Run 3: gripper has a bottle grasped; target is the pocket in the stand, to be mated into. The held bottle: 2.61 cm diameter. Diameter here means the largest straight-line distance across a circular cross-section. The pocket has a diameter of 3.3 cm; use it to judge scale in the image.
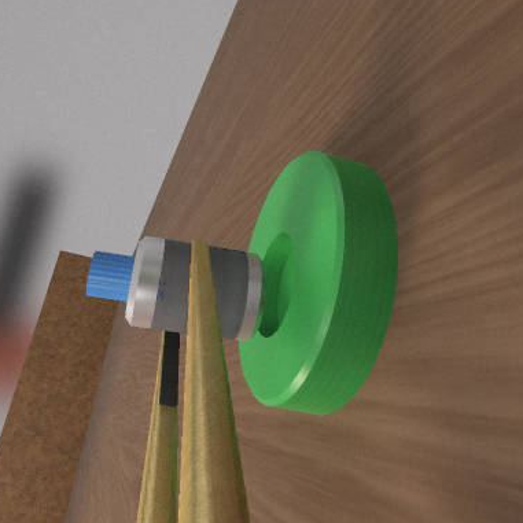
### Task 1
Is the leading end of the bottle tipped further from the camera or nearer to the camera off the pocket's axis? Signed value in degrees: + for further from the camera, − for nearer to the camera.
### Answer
-4
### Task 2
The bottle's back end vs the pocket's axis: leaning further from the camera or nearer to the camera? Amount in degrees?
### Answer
further, 4°
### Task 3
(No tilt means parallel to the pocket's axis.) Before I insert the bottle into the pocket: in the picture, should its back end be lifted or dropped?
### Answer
Lifted
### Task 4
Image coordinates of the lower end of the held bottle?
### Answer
(256, 297)
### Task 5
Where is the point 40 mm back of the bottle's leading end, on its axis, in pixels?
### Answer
(125, 277)
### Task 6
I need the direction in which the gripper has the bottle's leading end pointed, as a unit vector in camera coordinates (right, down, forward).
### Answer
[0.98, 0.17, 0.10]
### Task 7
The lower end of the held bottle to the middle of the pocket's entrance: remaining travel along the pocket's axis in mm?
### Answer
6 mm
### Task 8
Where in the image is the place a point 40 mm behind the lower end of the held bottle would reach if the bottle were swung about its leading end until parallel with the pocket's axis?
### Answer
(127, 268)
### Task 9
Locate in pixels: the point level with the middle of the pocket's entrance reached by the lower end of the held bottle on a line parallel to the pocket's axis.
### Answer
(274, 301)
